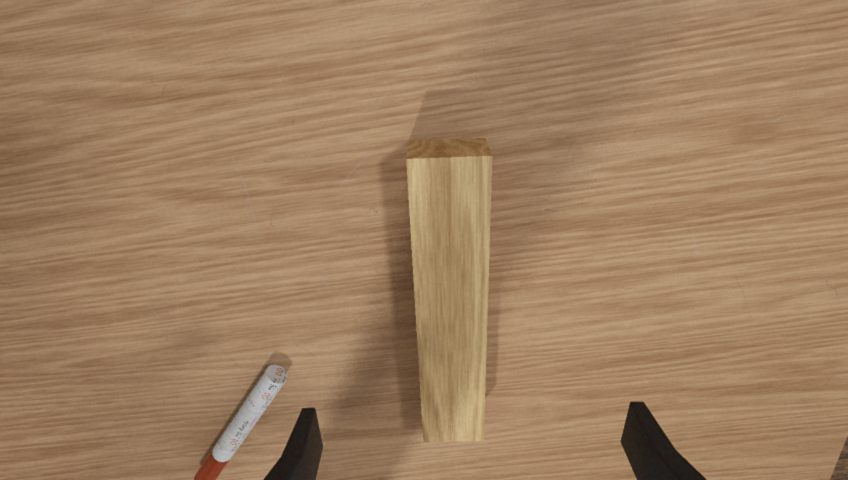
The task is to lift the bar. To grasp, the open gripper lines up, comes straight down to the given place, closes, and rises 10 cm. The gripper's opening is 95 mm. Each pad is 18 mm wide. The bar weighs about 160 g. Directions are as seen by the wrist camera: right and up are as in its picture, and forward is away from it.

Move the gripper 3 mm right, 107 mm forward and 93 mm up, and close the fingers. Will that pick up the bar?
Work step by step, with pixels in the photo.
Open fingertips: (369, 176) and (545, 171)
Their height above the table: 14 mm
Way in: clear.
The fingers overlap it by 17 mm from their tips.
Width at the pads: 42 mm
Once gripped, the pads press on it head-on.
Weight: about 160 g
Center of mass: (450, 308), 89 mm horizontally from the middle of where it's gripped
The pads can hold that.
Answer: Yes

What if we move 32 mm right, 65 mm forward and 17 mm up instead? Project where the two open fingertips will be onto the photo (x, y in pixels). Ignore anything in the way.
(422, 333) and (634, 328)
